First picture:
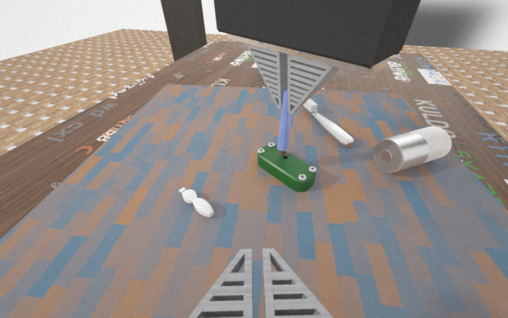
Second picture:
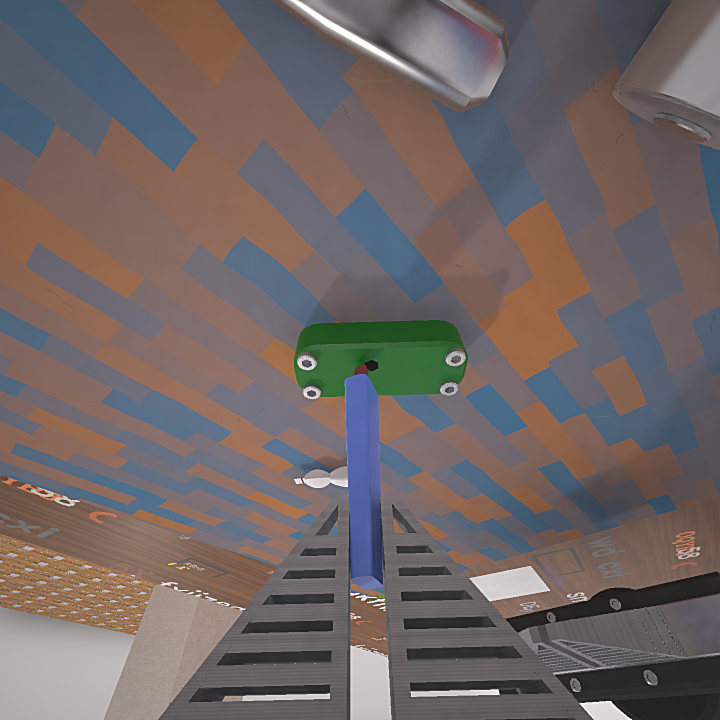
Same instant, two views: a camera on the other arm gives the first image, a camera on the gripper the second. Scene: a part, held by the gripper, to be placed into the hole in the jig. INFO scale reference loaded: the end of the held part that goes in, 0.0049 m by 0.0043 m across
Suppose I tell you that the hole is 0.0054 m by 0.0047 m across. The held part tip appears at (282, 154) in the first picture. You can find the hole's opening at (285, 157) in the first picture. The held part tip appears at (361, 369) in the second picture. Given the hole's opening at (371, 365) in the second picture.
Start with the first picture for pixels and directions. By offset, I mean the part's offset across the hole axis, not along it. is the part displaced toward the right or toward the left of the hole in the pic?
toward the left
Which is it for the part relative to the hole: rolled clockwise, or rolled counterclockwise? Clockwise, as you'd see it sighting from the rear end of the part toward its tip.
counterclockwise
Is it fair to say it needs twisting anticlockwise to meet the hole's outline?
No
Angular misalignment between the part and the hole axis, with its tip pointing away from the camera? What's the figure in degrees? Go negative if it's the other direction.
0.7
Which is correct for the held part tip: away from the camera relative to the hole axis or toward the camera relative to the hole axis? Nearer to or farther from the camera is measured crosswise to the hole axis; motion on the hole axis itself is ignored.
away
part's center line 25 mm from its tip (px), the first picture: (284, 132)
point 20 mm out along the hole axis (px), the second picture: (374, 409)
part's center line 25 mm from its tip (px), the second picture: (363, 428)
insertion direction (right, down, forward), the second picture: [-0.02, -0.65, 0.76]
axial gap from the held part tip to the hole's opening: 1.8 mm
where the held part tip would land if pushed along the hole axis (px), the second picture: (361, 366)
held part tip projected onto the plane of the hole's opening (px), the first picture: (282, 155)
